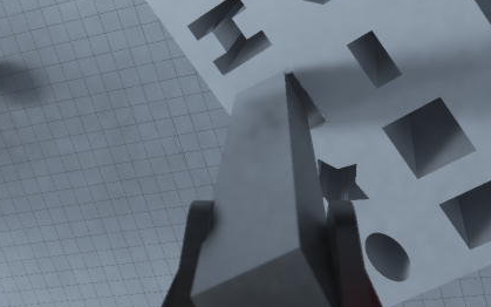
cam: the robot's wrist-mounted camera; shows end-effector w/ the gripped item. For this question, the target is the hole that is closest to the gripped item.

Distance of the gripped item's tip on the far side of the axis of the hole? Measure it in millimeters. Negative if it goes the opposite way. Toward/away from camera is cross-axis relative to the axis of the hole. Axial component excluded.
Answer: -2
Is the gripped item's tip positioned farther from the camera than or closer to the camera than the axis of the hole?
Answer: closer
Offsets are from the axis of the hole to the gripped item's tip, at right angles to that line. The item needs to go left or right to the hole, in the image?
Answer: Right
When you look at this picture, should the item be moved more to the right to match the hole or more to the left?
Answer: right
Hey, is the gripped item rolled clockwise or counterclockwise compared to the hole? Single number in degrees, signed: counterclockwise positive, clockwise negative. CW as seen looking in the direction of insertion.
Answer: -9
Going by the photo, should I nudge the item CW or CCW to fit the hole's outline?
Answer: Nudge it 9° CCW.
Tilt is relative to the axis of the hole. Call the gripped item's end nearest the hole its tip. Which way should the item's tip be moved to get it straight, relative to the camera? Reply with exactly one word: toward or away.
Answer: toward
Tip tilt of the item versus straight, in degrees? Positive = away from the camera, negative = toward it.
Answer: +11°
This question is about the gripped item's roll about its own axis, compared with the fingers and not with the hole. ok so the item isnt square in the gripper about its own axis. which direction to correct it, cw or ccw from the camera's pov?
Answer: cw
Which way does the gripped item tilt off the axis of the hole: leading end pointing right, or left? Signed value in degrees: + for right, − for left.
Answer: -7
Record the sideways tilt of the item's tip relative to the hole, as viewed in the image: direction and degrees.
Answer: Left, 7°
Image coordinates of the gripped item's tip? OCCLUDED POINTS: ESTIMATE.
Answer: (271, 105)
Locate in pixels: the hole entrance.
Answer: (284, 111)
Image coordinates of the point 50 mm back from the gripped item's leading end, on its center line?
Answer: (271, 171)
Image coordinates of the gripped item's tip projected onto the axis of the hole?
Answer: (282, 115)
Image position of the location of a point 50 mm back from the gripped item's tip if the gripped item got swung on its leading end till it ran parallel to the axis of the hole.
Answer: (234, 193)
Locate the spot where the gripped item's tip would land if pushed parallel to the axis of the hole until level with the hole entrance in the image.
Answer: (272, 102)
